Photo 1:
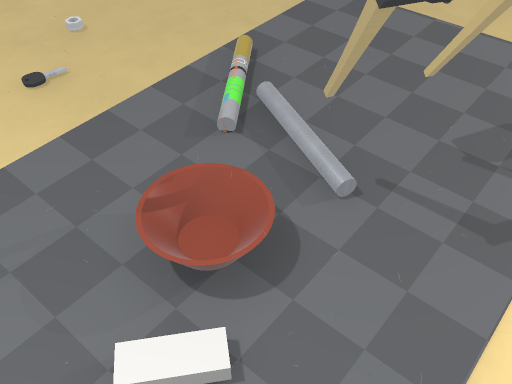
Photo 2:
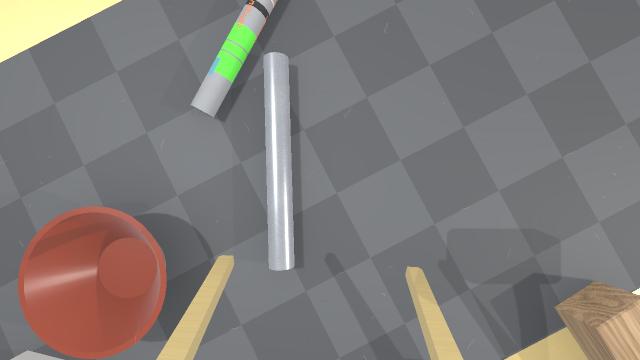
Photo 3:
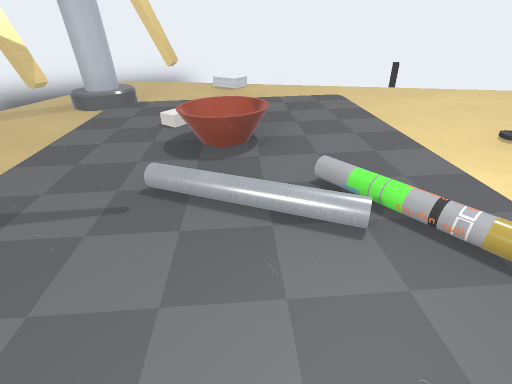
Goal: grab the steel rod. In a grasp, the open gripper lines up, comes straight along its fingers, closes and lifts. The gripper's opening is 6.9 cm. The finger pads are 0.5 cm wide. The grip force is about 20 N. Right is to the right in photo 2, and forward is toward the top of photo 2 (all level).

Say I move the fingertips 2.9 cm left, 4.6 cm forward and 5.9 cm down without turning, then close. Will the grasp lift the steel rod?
No.

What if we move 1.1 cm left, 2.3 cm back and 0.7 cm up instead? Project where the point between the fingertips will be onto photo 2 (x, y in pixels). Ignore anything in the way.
(289, 331)

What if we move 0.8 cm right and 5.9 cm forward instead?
(339, 118)

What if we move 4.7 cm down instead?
(320, 242)

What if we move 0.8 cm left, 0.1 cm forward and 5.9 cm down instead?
(308, 237)
